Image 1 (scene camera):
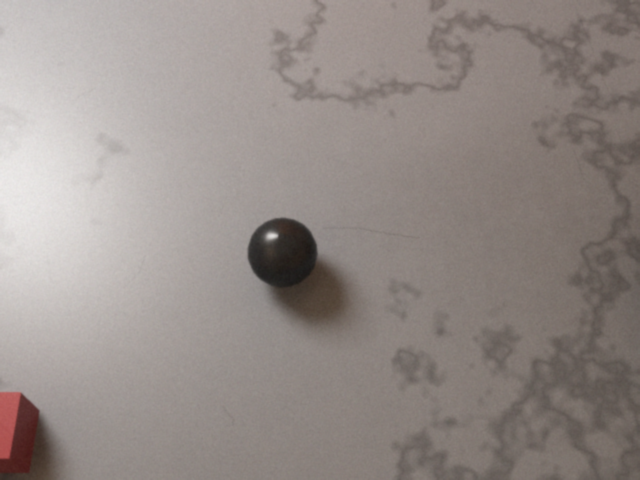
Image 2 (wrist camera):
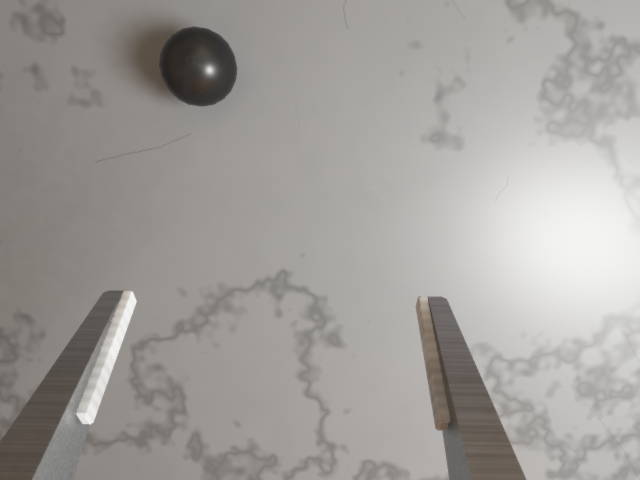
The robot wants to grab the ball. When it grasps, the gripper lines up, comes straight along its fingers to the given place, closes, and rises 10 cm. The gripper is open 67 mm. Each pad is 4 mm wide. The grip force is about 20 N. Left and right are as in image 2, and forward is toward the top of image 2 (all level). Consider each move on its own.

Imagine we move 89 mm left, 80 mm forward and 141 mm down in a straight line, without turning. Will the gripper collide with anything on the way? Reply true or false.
true

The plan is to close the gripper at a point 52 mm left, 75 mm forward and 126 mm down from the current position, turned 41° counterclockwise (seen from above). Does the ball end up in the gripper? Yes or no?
Yes

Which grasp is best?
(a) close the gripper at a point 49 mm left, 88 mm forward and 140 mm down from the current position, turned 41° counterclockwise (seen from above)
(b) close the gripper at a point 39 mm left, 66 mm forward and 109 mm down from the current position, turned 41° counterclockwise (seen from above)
(a)

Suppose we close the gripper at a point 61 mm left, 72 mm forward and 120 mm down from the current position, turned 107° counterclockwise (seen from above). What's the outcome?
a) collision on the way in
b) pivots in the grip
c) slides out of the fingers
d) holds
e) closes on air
c

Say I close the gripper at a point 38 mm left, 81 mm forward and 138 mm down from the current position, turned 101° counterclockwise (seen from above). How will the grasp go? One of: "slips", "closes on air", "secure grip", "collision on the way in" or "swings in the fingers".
slips
